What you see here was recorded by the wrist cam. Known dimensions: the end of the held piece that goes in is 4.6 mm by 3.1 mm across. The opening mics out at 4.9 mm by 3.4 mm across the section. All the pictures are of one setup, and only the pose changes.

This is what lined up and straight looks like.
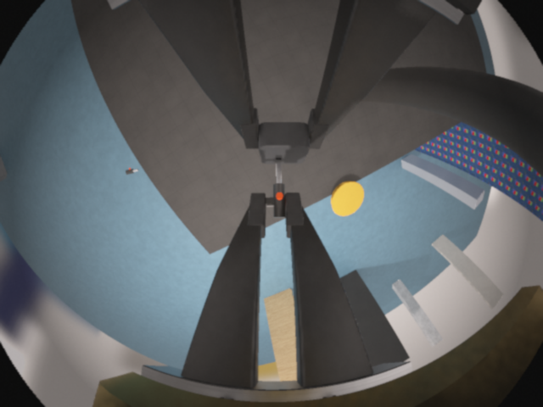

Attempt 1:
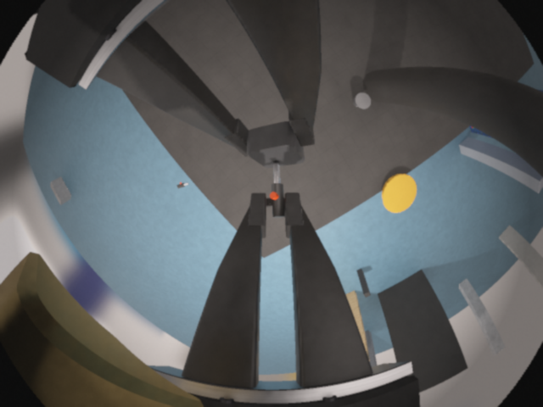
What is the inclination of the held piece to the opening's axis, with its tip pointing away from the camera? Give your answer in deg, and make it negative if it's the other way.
+1
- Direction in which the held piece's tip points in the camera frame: [-0.04, -0.99, 0.13]

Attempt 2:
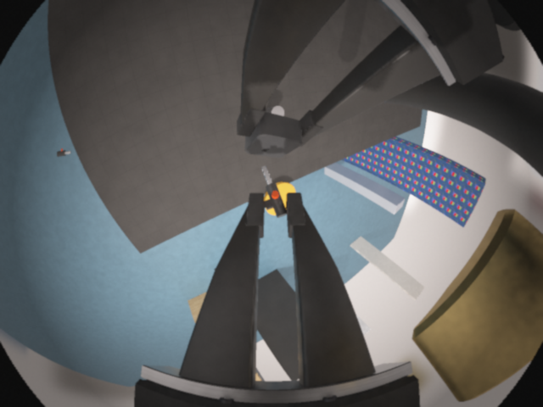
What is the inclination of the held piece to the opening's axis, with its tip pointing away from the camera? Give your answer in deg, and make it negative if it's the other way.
+7
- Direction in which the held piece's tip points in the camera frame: [-0.35, -0.92, 0.19]

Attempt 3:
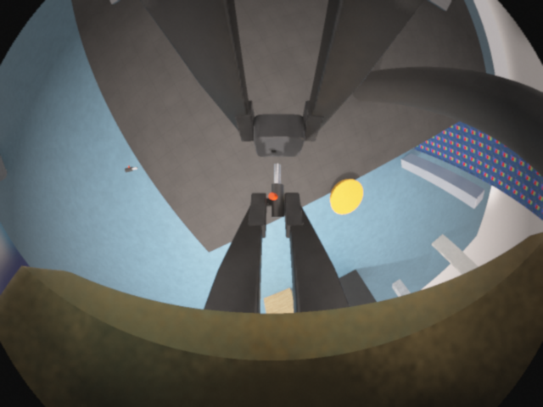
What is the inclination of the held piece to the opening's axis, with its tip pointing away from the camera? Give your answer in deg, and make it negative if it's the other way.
0
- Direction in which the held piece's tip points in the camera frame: [-0.01, -1.00, 0.09]

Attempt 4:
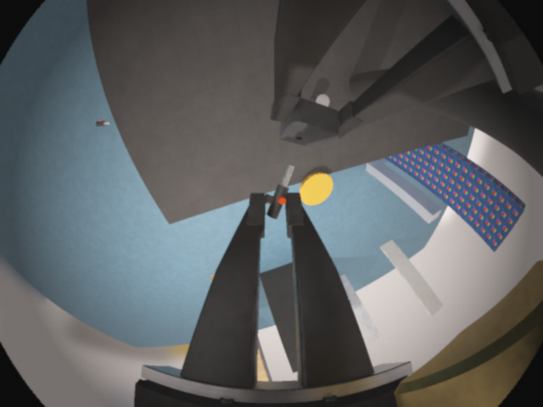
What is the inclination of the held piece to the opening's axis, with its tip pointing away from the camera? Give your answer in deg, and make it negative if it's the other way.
-7
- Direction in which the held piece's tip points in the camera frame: [0.36, -0.93, -0.13]

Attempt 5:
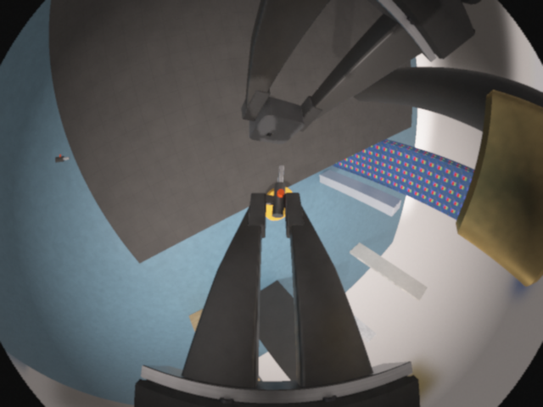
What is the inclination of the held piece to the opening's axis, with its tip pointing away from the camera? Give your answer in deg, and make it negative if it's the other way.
+9
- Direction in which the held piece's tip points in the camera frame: [0.09, -0.95, 0.30]

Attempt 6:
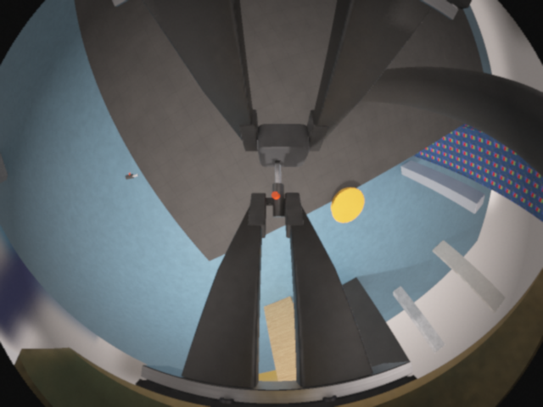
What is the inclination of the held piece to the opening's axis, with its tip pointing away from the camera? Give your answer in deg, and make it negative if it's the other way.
+1
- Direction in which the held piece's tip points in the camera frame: [-0.01, -0.99, 0.15]

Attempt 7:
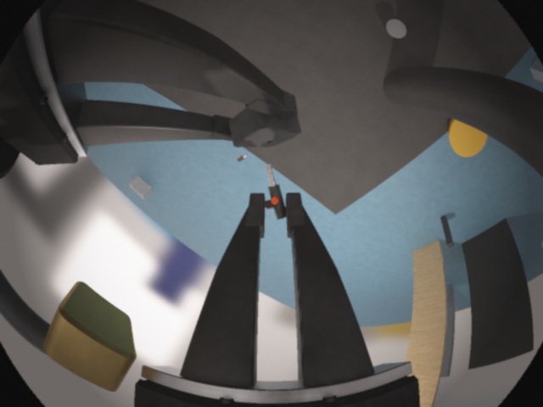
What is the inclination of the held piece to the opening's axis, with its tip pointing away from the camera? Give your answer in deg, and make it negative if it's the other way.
-4
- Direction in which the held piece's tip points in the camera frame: [-0.26, -0.96, -0.14]
